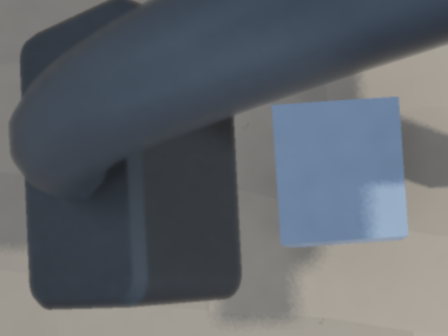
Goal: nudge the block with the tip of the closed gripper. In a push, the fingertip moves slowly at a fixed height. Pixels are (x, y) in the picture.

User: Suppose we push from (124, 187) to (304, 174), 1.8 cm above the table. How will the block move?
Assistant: It slides along with almost no turn.
